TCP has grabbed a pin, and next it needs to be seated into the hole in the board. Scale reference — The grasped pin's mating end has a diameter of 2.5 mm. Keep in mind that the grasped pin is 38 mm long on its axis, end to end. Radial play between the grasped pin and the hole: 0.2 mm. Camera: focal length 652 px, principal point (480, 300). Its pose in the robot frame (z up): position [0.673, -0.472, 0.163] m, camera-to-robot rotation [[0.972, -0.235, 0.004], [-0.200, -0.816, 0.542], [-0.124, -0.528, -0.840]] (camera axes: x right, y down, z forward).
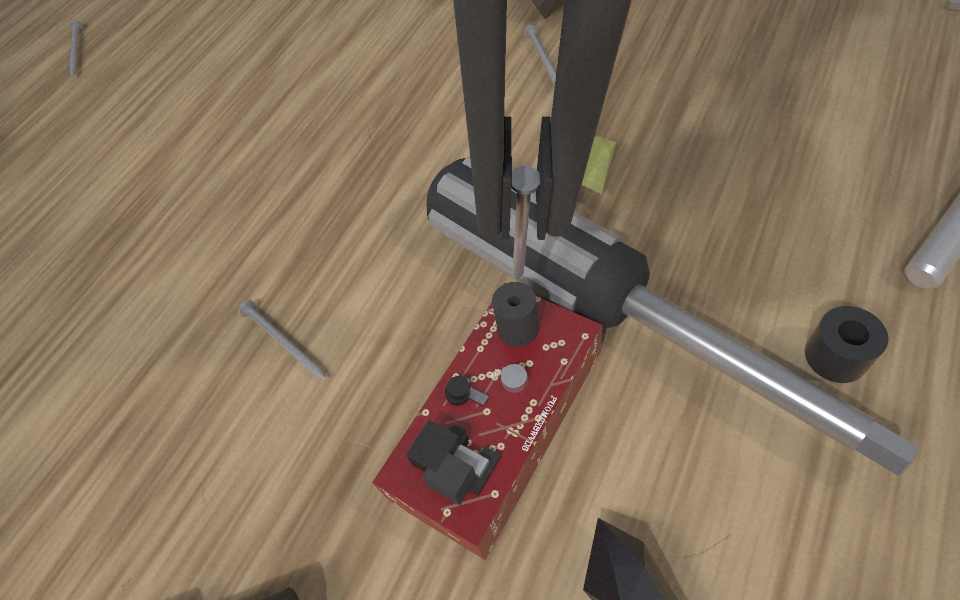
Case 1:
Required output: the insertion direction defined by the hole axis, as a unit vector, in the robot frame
[0.00, 0.00, -1.00]
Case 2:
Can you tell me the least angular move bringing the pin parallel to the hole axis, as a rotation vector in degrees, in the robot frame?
[-7, -5, 0]
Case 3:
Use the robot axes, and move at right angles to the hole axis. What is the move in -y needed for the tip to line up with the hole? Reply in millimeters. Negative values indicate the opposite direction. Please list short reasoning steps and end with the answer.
Move right ≈ -1.6 mm, along [0.99, -0.11, 0.00]
Move away from the camera ≈ -0.3 mm, along [0.11, 0.99, 0.00]
y: -1.6 × -0.11 + -0.3 × 0.99 = -0.1 mm
Answer: 0.1
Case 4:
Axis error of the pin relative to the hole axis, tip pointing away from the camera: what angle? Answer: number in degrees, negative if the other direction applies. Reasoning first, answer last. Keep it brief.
Tip at (517, 279)
30 mm back along its center line: (523, 205)
If it were straight, that would be at (505, 193)
The difference has a component of 13.5 px towards the camera
At about 4.0 px/mm, that's 13.5 / 4.0 = 3.4 mm
Its back end leans asin(3.4 / 30) = 7° that way, so its tip points away from the camera
Answer: 7
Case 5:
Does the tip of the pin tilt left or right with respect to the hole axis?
left
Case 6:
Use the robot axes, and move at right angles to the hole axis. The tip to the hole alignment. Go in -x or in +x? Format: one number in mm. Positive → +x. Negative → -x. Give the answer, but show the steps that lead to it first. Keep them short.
Move right ≈ -1.6 mm, along [0.99, -0.11, 0.00]
Move away from the camera ≈ -0.3 mm, along [0.11, 0.99, 0.00]
x: -1.6 × 0.99 + -0.3 × 0.11 = -1.6 mm
Answer: -1.6
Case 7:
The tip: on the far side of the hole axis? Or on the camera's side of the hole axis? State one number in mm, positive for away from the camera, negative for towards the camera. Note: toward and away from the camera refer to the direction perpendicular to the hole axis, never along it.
0.3
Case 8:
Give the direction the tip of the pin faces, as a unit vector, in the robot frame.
[-0.08, 0.12, -0.99]
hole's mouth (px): (513, 300)
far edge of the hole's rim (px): (513, 295)
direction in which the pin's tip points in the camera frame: [0.02, 0.44, 0.90]
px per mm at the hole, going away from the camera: 3.5
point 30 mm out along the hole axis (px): (501, 222)
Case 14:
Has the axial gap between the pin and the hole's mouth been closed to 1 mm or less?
no
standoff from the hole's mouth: 8.1 mm
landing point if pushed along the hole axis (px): (520, 298)
